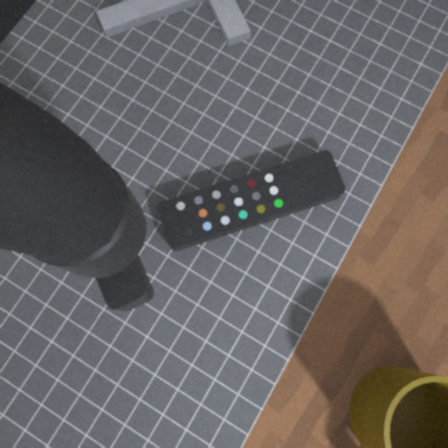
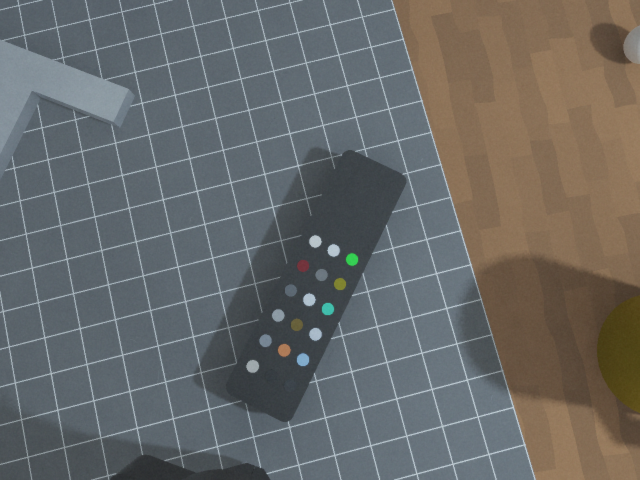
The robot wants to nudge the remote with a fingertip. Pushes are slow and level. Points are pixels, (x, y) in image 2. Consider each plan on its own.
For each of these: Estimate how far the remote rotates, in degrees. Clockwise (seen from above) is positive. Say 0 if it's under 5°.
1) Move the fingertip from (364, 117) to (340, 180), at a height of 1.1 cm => 0
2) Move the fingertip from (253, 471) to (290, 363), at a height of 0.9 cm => 0
